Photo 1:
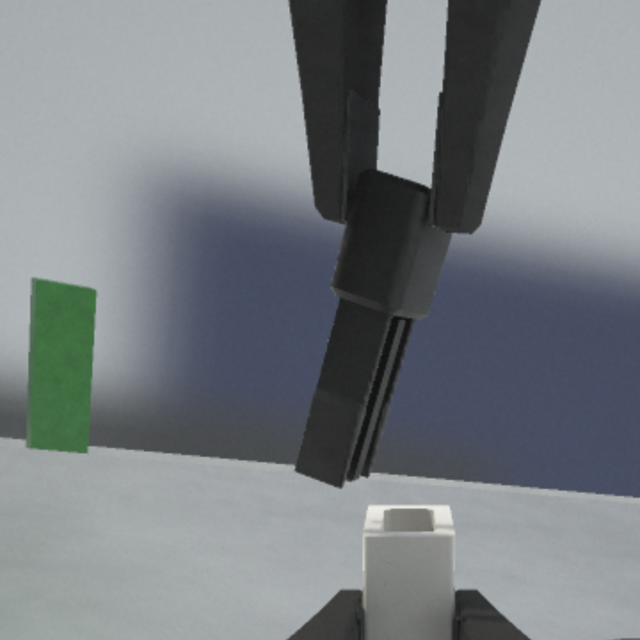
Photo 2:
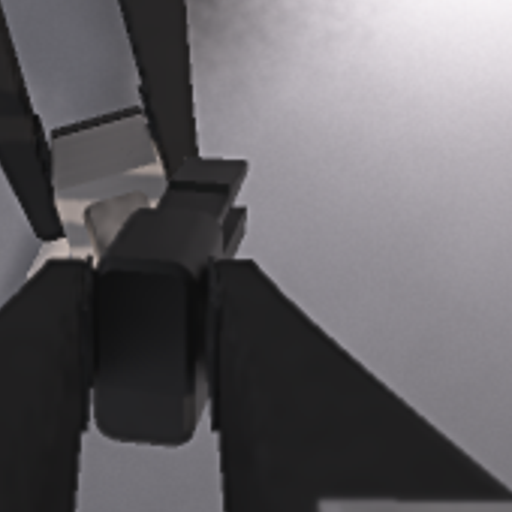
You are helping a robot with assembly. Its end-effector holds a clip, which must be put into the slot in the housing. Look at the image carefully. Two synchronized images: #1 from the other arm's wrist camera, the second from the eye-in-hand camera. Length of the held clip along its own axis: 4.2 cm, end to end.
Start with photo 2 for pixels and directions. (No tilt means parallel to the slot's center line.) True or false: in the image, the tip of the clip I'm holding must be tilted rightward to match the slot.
False

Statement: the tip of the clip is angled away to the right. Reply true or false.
true

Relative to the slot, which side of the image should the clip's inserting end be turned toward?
Left

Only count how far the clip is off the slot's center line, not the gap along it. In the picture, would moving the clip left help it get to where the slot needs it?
Yes

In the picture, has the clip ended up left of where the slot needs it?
No

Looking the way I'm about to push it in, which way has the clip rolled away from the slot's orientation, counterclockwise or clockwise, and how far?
Clockwise, 15.3°.

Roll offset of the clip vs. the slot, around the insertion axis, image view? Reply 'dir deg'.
cw 15.3

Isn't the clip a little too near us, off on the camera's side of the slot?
Yes

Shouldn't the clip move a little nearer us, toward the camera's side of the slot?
No

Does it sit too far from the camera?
No.
